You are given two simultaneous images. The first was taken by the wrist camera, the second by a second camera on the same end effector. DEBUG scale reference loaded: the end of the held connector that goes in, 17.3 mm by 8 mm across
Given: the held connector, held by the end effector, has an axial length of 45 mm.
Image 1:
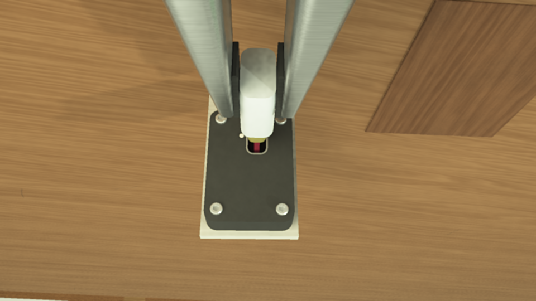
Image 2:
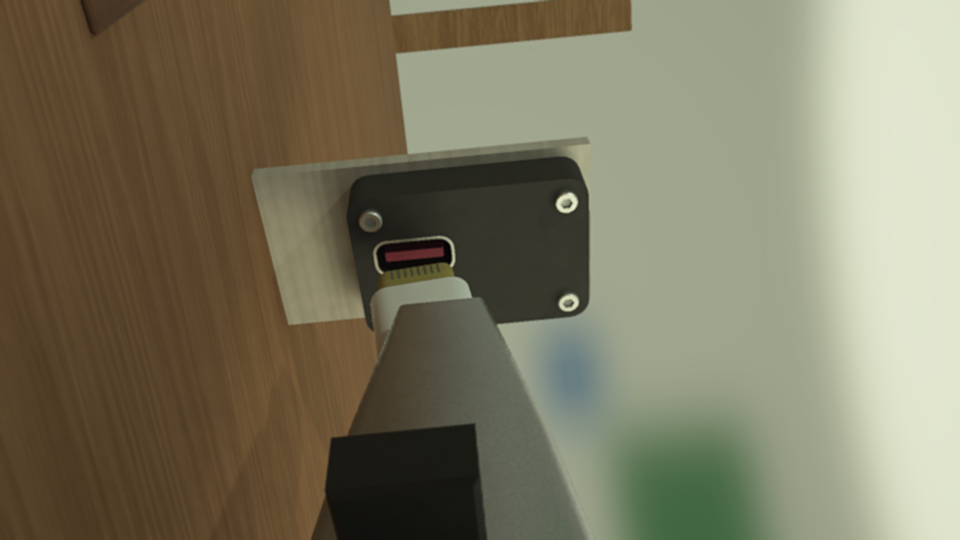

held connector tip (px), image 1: (257, 124)
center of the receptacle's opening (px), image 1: (257, 136)
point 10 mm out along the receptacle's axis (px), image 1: (257, 125)
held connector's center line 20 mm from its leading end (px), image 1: (257, 104)
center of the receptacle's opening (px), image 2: (414, 256)
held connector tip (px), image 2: (415, 281)
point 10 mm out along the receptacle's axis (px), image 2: (414, 279)
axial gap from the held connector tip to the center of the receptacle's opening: 10.9 mm
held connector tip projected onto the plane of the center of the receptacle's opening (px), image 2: (415, 256)
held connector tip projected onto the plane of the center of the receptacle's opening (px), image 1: (256, 136)

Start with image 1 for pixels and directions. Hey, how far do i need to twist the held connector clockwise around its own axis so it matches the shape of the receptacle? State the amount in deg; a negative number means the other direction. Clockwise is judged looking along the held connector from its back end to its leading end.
0.0

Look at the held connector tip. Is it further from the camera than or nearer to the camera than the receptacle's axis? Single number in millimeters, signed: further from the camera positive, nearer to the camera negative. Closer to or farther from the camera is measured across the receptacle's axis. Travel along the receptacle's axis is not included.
-0.3

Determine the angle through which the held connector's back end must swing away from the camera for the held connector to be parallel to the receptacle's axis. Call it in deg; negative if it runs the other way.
6.8

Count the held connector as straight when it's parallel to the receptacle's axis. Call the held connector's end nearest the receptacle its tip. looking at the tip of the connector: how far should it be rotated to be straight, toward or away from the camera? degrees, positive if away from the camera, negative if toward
-6.8°
